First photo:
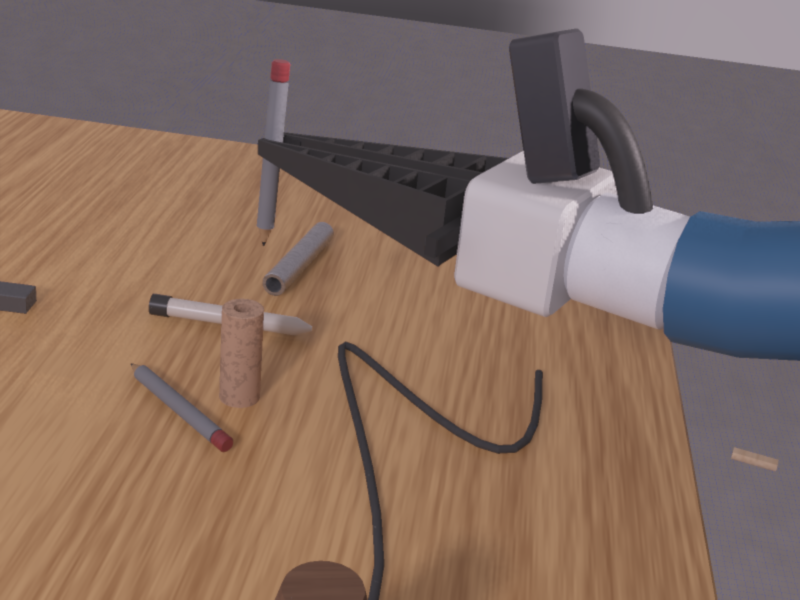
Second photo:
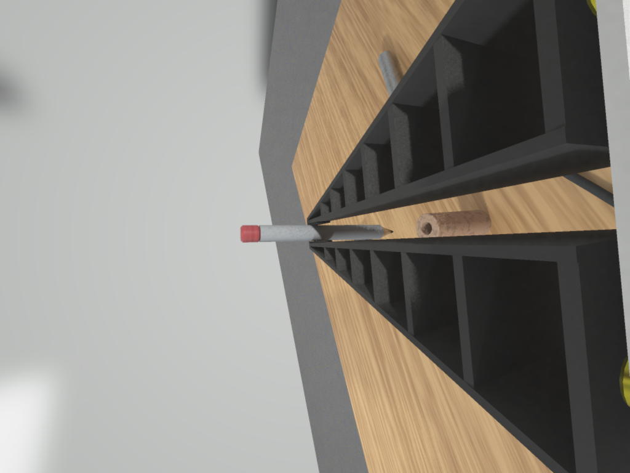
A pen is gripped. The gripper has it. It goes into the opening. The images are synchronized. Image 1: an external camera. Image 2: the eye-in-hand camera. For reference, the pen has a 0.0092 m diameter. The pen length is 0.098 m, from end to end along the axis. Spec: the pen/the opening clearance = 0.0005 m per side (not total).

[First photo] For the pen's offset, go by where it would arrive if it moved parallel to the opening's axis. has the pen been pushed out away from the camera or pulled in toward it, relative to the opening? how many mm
pulled in toward the camera, 7 mm
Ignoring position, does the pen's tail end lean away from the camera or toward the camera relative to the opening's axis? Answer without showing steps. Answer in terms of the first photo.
away
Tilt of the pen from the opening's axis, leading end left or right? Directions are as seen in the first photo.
left
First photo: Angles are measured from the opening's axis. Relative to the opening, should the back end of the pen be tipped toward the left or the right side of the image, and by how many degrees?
Toward the left side, 3 degrees
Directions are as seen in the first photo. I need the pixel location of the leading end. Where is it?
[263, 245]
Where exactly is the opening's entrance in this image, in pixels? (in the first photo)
[243, 308]
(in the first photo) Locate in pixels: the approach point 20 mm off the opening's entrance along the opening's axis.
[244, 275]
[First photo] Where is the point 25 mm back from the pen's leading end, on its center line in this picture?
[267, 201]
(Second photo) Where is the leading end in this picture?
[393, 231]
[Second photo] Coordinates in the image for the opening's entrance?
[426, 228]
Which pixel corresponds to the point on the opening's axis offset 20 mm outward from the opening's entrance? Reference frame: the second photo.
[406, 230]
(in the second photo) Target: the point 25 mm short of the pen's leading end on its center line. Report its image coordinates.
[360, 232]
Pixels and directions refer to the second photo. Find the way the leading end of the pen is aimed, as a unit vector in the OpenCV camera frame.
[0.93, -0.02, 0.36]
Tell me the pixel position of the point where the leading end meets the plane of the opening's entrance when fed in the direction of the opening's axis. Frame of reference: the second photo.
[439, 227]
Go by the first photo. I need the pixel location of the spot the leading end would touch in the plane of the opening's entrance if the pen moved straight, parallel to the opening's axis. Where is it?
[260, 315]
